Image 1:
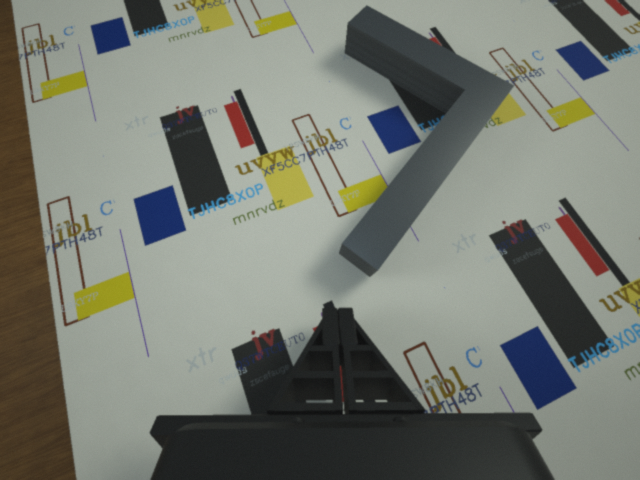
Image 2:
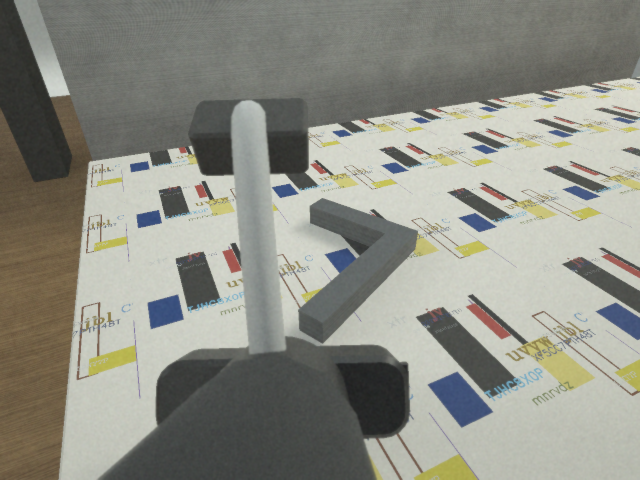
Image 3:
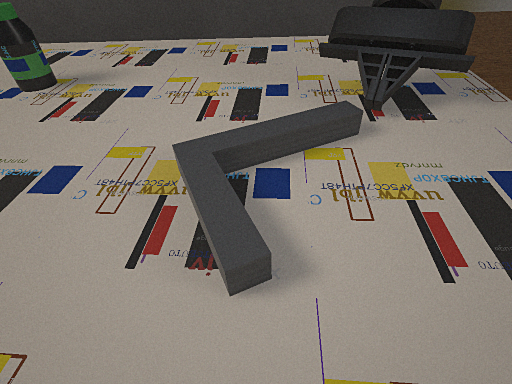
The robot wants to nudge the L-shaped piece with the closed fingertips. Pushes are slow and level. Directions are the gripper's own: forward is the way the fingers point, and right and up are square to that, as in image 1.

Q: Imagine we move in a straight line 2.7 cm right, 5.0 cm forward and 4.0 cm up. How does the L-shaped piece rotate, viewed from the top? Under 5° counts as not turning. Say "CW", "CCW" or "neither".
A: neither

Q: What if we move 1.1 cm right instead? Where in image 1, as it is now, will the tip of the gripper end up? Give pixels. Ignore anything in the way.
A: [358, 318]

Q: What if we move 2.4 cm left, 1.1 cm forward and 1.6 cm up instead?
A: [290, 281]
